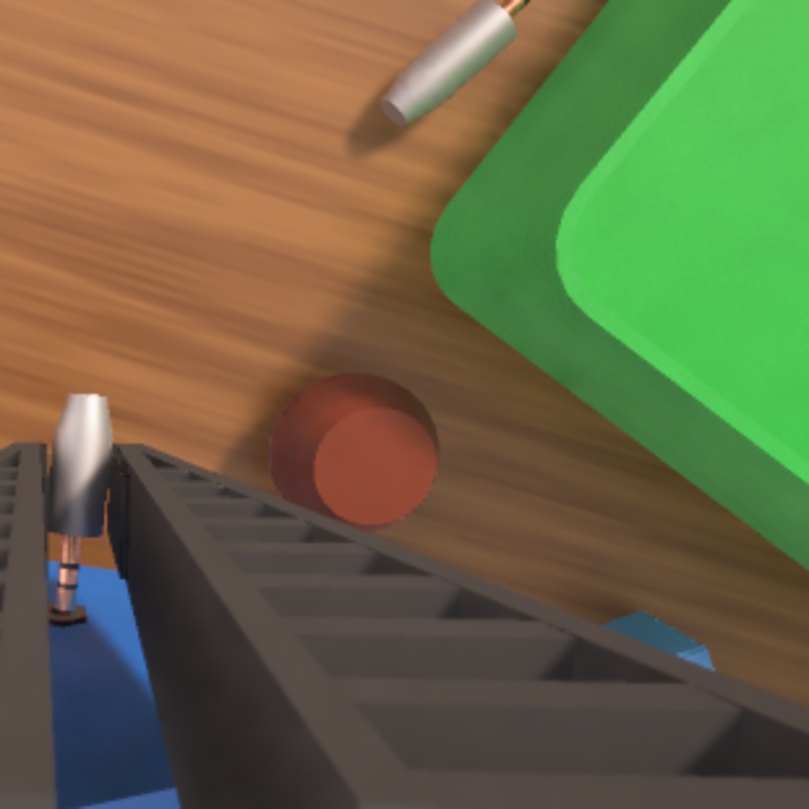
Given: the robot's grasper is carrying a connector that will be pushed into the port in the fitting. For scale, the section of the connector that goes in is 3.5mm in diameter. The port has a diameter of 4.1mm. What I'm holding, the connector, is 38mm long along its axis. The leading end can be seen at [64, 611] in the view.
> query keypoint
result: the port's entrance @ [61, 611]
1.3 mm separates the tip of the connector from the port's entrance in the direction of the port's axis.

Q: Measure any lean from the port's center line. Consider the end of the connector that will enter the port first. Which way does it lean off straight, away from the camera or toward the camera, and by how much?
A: Toward the camera, 8°
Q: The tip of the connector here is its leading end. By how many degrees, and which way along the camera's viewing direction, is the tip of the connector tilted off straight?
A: 8° toward the camera
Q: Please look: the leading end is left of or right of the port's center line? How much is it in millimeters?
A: right, 0.6 mm
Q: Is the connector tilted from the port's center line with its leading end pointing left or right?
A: left
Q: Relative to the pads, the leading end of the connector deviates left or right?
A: left
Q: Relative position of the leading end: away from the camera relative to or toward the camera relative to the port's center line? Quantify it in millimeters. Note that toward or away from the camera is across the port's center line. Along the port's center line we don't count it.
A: toward, 3.5 mm
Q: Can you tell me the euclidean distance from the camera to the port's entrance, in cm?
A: 16.9 cm
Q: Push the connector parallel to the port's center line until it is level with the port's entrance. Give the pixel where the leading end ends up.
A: [64, 618]
